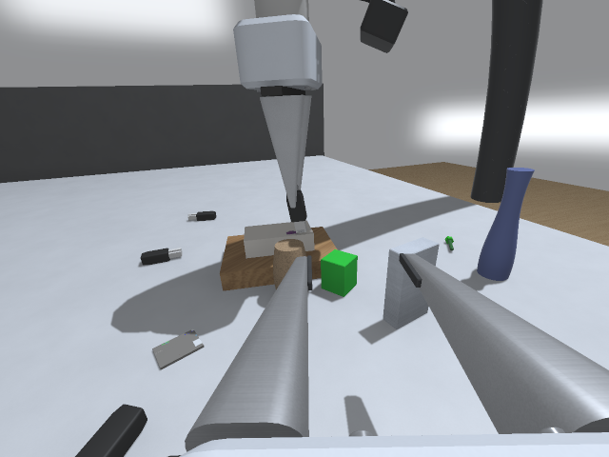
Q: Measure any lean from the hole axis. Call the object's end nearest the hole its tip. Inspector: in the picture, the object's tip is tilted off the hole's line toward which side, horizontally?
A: Right
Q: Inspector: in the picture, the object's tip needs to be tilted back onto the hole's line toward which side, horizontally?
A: Left
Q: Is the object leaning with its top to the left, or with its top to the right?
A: Top to the left
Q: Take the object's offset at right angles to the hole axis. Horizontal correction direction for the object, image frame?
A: left
